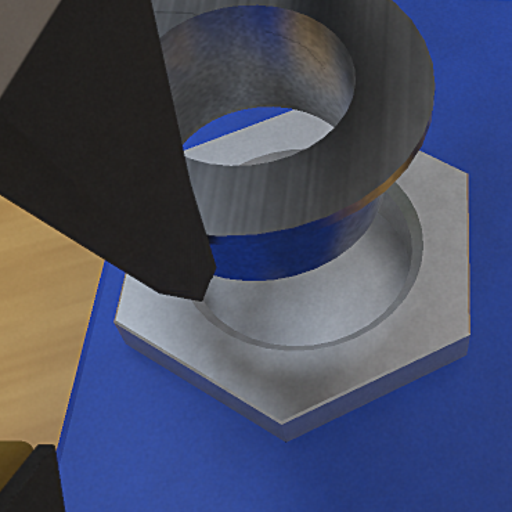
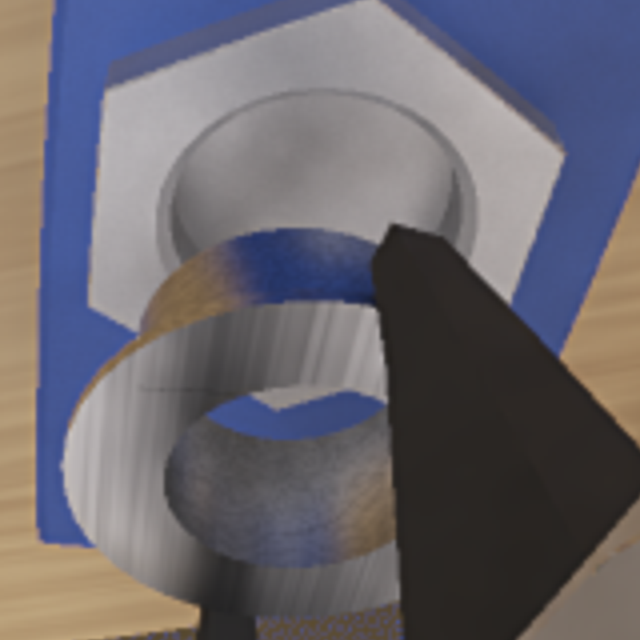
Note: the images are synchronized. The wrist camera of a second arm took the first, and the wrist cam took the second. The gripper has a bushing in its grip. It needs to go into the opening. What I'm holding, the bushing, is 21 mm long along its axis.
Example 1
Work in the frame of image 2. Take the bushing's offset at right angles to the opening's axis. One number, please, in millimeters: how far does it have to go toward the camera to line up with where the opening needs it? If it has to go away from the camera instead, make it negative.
+2 mm
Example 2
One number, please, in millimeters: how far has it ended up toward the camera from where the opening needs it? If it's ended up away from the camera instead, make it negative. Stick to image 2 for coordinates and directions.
-2 mm
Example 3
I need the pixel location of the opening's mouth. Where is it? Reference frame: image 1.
(301, 242)
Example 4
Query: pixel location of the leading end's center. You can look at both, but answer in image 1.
(263, 177)
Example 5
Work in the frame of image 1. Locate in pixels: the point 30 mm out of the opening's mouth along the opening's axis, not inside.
(285, 131)
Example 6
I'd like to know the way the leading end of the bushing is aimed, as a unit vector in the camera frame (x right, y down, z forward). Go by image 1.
[-0.02, 0.52, 0.85]
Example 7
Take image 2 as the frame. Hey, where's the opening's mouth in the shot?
(317, 230)
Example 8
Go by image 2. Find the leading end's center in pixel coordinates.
(293, 355)
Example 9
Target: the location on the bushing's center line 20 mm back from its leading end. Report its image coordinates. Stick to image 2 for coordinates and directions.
(300, 475)
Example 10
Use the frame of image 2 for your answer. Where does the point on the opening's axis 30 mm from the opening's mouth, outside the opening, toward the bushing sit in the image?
(332, 380)
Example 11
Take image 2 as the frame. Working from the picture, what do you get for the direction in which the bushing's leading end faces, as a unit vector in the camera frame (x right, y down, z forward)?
[-0.08, -0.69, 0.72]
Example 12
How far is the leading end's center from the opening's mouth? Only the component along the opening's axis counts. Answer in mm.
23 mm
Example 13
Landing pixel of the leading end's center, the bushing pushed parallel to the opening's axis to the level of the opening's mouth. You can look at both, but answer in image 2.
(286, 246)
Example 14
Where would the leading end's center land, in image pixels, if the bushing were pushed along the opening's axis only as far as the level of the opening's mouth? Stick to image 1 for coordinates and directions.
(278, 256)
